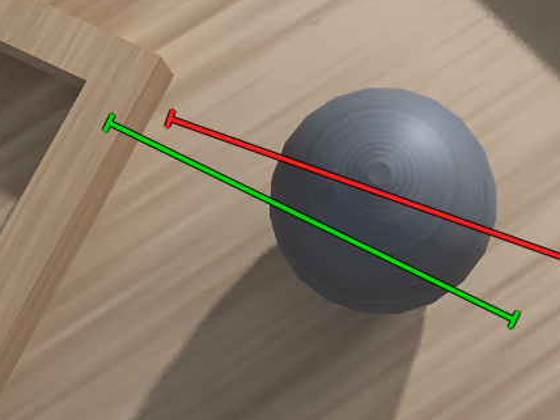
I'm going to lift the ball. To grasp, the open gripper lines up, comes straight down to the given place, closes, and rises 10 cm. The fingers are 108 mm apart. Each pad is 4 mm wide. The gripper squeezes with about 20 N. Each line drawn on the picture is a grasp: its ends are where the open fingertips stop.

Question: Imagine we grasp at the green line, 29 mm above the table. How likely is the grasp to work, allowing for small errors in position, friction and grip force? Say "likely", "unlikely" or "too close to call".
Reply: likely
